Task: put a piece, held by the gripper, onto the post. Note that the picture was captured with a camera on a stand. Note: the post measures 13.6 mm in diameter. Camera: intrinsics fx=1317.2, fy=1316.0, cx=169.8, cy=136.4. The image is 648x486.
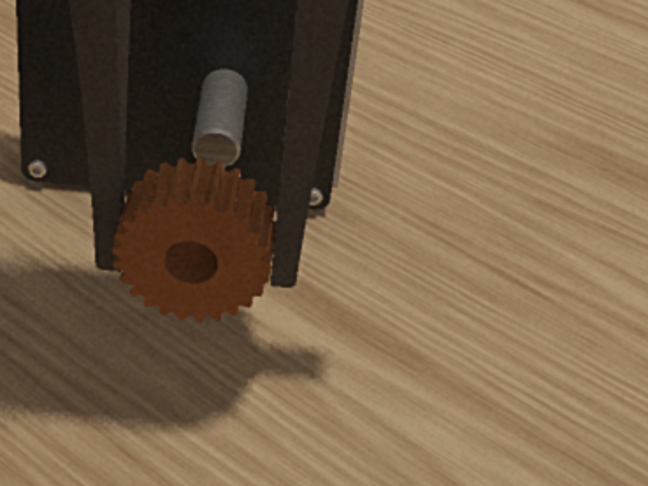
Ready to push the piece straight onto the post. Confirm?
No. Swing the piece's back end 2 deg right, pivoting on its leading end. Move the piece 1.5 mm right and 1.7 mm to the near side. Then push it straight on.
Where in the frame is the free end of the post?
[215, 150]
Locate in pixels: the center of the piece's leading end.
[199, 220]
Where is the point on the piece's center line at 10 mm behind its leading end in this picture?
[194, 244]
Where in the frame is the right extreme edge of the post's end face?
[236, 153]
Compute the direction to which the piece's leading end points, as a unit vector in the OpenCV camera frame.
[0.15, -0.56, 0.81]
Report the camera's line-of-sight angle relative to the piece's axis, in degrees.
39
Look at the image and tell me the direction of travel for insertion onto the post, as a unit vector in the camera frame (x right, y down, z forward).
[0.11, -0.57, 0.81]
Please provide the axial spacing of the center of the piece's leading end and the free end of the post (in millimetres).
29.9
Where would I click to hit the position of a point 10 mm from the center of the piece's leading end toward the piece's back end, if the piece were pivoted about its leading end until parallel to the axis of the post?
[196, 244]
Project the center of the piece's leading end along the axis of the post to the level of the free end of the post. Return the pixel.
[210, 154]
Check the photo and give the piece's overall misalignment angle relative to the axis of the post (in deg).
2
